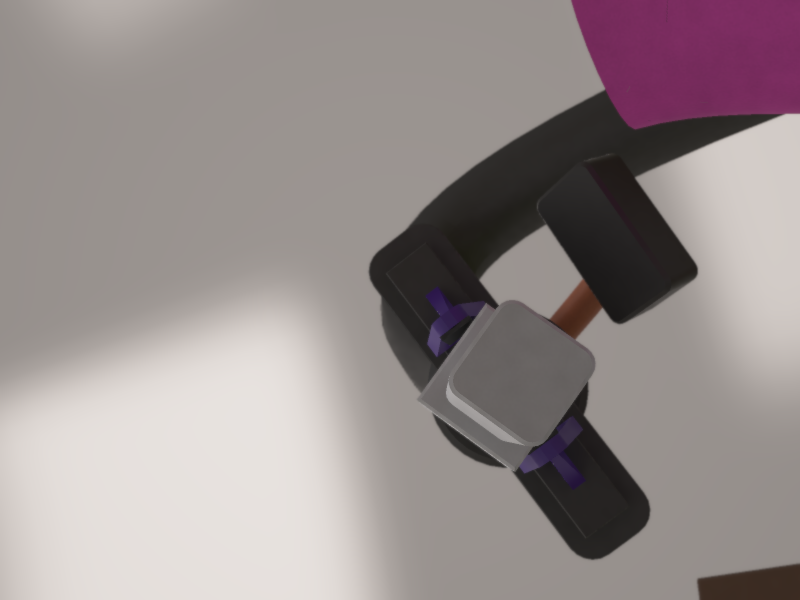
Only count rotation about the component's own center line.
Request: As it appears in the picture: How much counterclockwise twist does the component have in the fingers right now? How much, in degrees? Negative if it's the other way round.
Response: 17
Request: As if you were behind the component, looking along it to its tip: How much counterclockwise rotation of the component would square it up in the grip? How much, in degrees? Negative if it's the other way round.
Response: 17
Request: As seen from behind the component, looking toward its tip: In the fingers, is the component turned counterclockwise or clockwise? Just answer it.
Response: Clockwise
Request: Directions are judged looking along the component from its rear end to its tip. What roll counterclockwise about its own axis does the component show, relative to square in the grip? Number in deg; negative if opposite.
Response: -17
